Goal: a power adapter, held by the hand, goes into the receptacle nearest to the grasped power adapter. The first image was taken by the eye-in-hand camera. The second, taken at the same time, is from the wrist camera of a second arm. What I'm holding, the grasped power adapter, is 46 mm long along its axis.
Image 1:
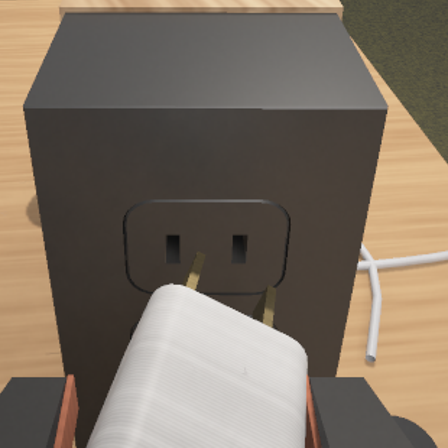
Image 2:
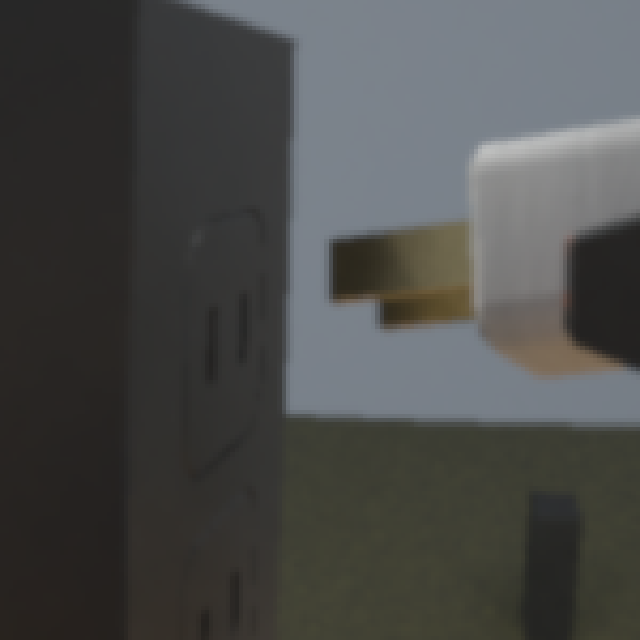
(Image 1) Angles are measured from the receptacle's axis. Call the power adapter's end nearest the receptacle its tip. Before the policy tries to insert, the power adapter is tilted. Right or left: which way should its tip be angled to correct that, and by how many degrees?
Left, 11.8 degrees

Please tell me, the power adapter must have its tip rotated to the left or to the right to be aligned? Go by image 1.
To the left.

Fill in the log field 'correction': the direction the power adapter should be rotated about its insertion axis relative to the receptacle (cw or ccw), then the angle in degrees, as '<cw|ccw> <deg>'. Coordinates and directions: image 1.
ccw 20.2

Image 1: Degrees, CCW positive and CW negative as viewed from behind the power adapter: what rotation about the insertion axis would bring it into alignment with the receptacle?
20.2°

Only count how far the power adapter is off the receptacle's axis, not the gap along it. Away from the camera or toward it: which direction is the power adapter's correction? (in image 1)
Away from the camera.

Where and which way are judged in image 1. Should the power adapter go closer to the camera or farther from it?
Farther

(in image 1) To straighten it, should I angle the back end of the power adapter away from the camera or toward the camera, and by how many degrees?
Away from the camera, 11.3 degrees

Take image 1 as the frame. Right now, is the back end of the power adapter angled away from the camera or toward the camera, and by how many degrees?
Toward the camera, 11.3 degrees

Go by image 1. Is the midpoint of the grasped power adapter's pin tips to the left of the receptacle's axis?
No

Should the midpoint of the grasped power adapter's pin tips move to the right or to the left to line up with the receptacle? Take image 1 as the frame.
Left
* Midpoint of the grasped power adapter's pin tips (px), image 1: [229, 282]
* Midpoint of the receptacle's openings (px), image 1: [206, 249]
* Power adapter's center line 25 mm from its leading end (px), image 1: [200, 410]
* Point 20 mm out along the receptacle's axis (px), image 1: [209, 345]
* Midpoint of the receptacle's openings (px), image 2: [228, 337]
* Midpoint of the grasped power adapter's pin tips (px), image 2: [355, 286]
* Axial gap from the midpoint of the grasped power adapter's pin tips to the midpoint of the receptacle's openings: 12.2 mm
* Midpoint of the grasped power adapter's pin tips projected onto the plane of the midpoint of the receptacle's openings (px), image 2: [238, 281]
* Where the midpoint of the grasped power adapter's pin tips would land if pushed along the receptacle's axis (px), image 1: [225, 228]

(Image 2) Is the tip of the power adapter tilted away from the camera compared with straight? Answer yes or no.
yes

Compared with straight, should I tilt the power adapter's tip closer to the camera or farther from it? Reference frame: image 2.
Closer to the camera.
